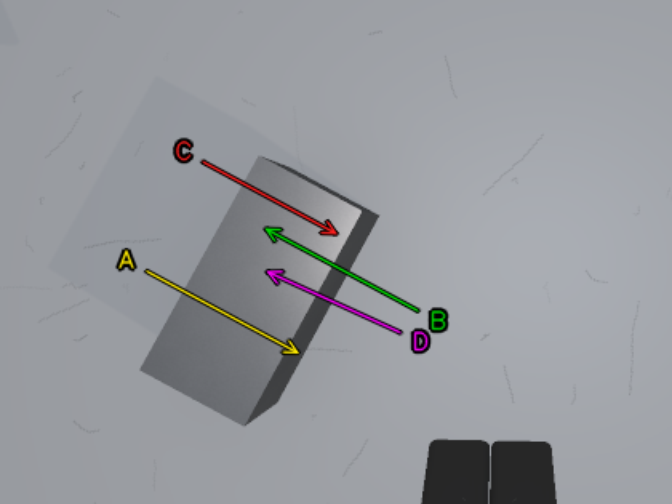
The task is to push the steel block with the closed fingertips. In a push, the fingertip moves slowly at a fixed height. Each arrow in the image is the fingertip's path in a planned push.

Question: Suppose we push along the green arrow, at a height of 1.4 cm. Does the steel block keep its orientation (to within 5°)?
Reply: No
